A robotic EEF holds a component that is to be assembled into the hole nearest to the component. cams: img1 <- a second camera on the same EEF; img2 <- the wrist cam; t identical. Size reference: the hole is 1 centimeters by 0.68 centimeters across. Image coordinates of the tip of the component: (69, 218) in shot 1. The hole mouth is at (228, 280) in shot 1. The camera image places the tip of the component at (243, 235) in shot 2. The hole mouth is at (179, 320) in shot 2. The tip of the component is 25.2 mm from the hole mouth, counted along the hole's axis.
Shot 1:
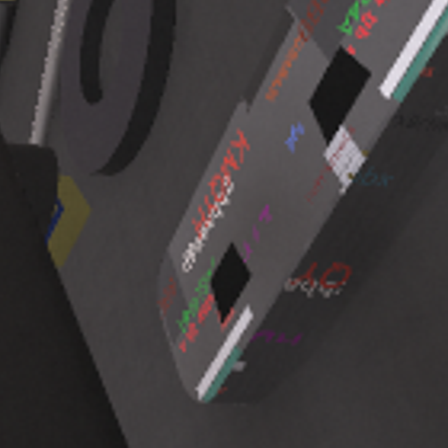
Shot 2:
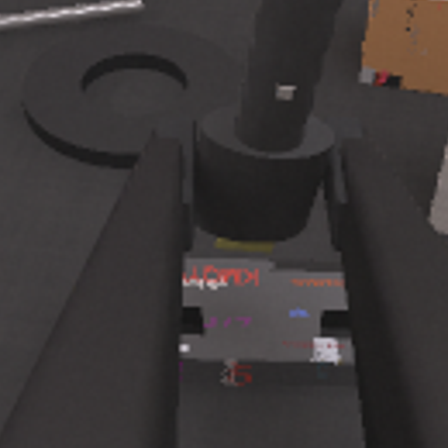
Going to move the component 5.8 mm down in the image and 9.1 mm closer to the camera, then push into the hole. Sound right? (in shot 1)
Not yet. That move goes the wrong way. Tilt the component's tail end 3.2° up in the image and 9.8° farther from the camera, pivoting on its tip. Move the component 5.8 mm down in the image and 9.1 mm farther from the camera. Then guide it straight in.

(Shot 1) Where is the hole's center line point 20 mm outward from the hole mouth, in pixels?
(83, 268)

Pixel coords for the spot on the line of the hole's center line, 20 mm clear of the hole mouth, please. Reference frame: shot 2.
(180, 246)

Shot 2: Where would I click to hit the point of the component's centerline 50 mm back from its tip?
(298, 6)

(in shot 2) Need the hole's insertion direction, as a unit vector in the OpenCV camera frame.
[-0.04, 0.78, 0.63]

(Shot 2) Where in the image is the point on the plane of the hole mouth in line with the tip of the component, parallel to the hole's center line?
(235, 330)

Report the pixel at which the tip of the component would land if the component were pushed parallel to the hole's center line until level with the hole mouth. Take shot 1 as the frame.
(266, 237)

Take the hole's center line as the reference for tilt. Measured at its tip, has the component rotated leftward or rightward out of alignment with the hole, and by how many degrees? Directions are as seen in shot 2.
Leftward, 5.0°

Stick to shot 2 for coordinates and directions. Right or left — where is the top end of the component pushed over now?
It is pushed over to the right.
